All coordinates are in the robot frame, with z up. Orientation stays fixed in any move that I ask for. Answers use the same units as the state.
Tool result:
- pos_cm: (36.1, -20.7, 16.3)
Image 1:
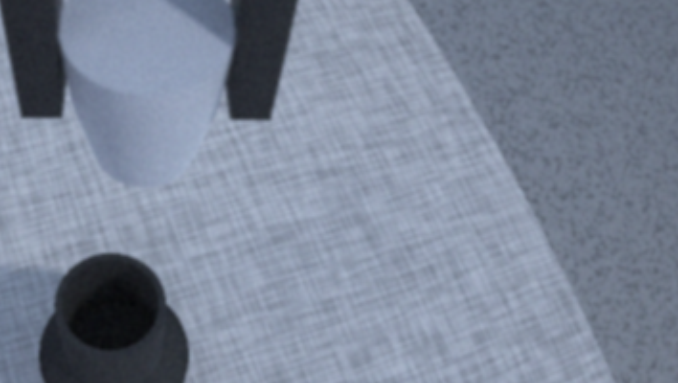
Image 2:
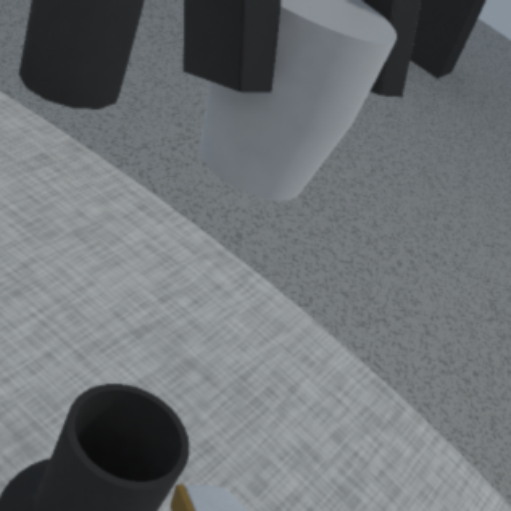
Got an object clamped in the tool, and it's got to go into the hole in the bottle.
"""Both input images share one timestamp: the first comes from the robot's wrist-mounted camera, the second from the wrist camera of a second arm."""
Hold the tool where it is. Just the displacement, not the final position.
(0.0, 0.0, 0.0)
